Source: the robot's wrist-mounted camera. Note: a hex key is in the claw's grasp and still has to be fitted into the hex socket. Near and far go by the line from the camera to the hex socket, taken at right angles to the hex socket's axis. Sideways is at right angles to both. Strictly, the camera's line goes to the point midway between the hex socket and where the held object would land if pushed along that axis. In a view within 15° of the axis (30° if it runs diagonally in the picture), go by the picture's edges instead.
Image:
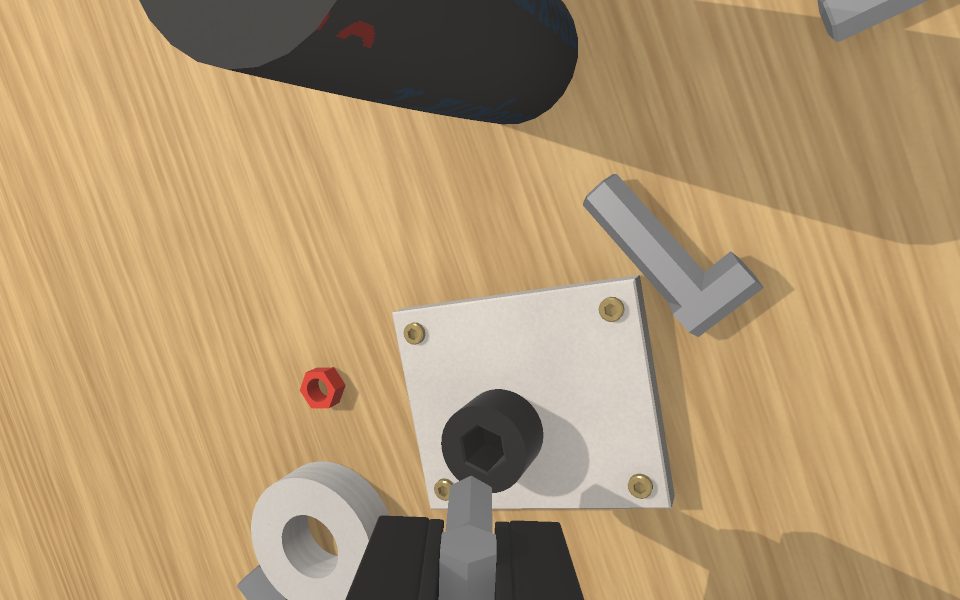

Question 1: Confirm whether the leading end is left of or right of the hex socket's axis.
right
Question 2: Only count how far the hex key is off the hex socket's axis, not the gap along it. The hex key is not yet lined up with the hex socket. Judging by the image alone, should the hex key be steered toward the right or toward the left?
Toward the left
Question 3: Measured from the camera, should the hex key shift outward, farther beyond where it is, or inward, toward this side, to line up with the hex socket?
Inward
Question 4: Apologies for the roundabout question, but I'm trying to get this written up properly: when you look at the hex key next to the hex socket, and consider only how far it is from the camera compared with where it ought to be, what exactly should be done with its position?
Move it closer to the camera
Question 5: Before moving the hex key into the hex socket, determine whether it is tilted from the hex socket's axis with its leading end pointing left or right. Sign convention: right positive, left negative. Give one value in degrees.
-19
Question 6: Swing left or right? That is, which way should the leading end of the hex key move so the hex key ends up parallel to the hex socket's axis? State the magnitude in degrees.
right, 19 deg
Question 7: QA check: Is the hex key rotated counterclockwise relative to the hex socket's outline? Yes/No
No
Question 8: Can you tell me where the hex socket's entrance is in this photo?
[482, 449]
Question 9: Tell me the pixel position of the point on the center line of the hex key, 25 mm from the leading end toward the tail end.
[467, 578]
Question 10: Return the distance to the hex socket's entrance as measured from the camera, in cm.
14.5 cm
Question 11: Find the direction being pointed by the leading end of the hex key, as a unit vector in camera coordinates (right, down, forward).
[0.01, -0.25, 0.97]
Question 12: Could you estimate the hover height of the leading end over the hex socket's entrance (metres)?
0.0101 m
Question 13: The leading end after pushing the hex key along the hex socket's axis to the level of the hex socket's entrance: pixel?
[489, 475]
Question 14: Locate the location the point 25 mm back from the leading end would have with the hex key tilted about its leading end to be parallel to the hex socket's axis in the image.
[411, 561]
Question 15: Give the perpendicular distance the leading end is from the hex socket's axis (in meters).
0.0056 m
